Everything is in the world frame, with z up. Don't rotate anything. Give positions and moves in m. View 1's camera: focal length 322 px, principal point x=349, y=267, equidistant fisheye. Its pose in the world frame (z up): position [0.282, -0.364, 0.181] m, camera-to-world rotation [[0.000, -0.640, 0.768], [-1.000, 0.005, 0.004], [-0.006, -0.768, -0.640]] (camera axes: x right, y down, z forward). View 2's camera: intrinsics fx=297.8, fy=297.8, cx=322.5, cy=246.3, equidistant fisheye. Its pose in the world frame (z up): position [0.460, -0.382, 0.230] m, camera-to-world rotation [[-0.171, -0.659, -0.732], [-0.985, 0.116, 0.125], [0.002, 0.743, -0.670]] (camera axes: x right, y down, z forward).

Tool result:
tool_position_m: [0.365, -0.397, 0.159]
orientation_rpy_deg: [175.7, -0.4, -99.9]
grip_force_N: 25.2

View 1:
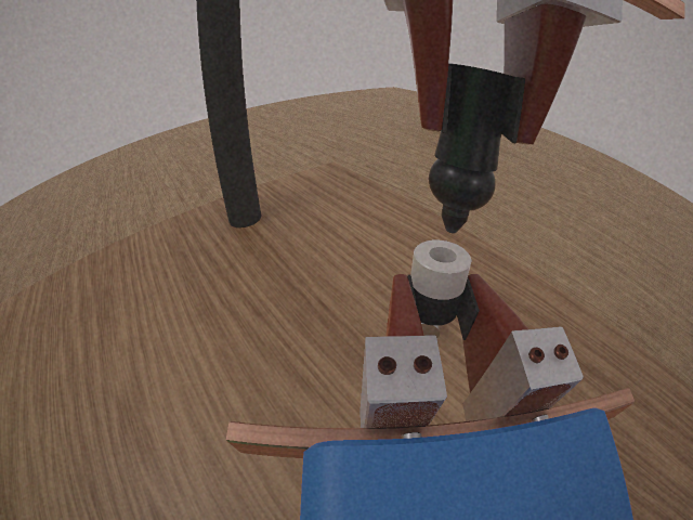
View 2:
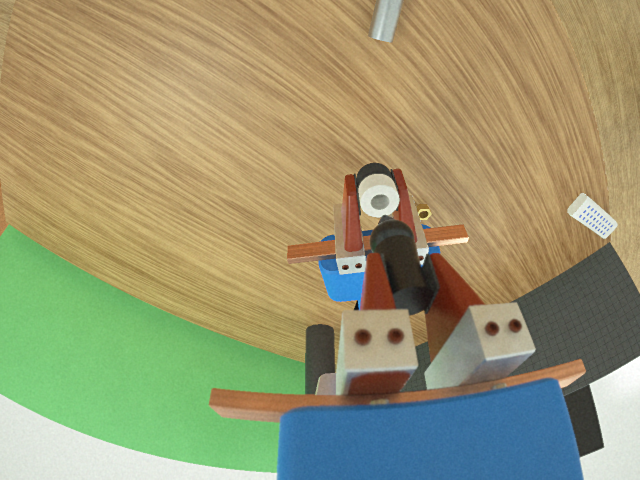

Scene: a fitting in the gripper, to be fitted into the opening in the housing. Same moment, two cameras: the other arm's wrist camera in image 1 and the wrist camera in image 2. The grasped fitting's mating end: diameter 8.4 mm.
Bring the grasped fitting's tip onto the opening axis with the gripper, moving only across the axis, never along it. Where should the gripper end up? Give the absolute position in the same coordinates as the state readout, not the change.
[0.367, -0.396, 0.159]

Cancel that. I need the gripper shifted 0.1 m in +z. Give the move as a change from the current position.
[0.000, 0.000, 0.100]
